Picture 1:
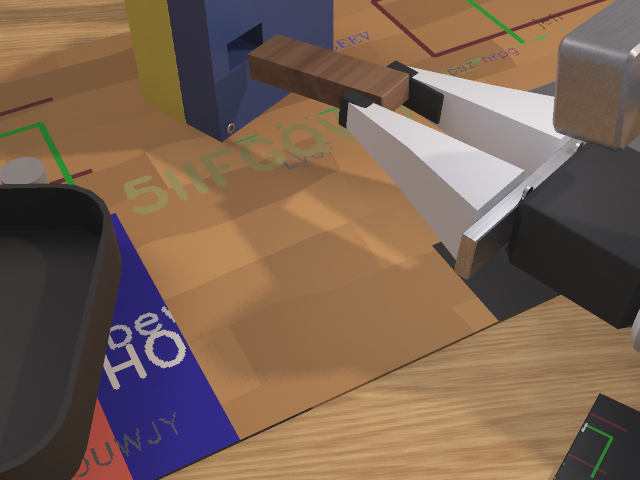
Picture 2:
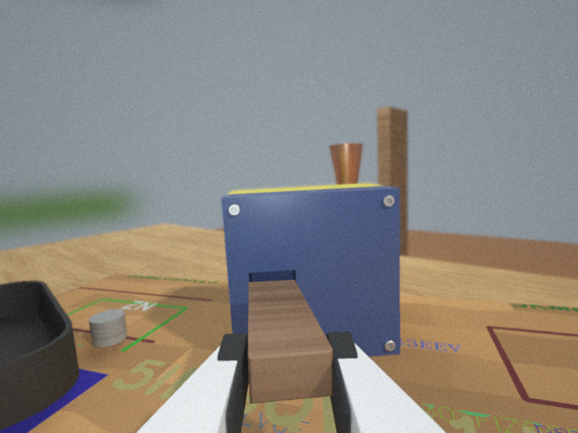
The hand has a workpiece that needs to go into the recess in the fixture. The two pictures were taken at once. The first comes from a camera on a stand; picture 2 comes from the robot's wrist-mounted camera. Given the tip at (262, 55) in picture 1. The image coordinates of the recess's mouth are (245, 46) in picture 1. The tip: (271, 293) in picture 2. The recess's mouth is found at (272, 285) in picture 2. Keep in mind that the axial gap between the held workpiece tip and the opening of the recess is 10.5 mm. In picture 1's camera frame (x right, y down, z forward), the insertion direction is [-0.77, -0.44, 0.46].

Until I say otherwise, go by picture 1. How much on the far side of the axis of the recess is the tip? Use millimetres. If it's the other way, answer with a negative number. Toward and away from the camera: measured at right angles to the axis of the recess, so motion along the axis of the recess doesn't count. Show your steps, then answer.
Picture 1: tip at (262, 55), recess at (245, 46)
Picture 2: tip at (271, 293), recess at (272, 285)
Let g be the gap along the axis, d the offset away from picture 1's camera, and s the offset downward in picture 1
s ≈ 0.4 mm
In picture 1 it looks 8.2 mm out along the axis: 0.8 g + 0.6 d = 8.2
In picture 2 it looks -0.5 mm across the axis (right is positive): 0.76 d - 0.65 s = -0.5
Solving: g = 10.5 mm, d = -0.3 mm
Answer: -0.3
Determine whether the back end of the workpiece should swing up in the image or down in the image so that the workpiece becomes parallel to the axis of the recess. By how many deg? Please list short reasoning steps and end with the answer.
Tip at (262, 55)
50 mm back along its center line: (359, 86)
If it were straight, that would be at (354, 98)
The difference has a component of 12.6 px up in the image
At about 2.5 px/mm, that's 12.6 / 2.5 = 5.0 mm
Its back end leans asin(5.0 / 50) = 6° that way, so its tip points down in the image
Answer: 6° down
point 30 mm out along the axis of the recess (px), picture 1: (298, 70)
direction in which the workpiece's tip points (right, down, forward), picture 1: [-0.81, -0.35, 0.47]
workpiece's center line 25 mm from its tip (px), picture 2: (276, 313)
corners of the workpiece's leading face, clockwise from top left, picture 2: (249, 283), (293, 280), (293, 304), (250, 306)
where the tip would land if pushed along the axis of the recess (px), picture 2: (271, 285)
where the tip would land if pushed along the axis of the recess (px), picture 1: (244, 47)
